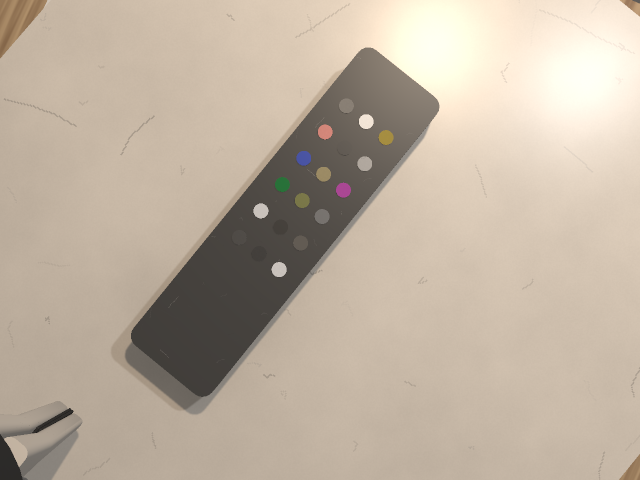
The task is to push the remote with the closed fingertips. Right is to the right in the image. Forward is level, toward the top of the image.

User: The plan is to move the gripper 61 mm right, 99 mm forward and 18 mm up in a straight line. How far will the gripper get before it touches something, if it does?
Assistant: All the way
